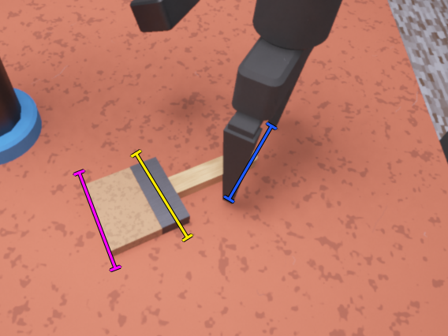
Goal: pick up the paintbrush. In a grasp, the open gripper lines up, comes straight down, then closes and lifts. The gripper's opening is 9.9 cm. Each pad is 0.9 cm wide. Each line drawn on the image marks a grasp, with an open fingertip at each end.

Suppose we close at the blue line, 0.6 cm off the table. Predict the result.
A finger catches its edge, and pushes it aside.
